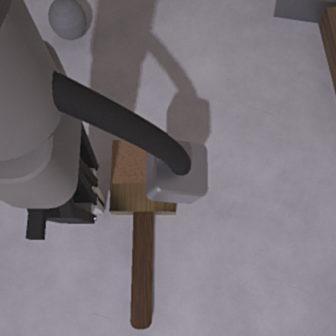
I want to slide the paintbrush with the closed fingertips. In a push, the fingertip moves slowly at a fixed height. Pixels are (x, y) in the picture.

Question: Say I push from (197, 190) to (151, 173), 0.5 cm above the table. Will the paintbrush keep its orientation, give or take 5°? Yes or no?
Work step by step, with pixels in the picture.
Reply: In the picture, it goes mostly left.
The center of mass is at (143, 207).
The push's line passes above the center of mass.
Pushing left, above the center of mass, turns it counterclockwise.
Answer: No
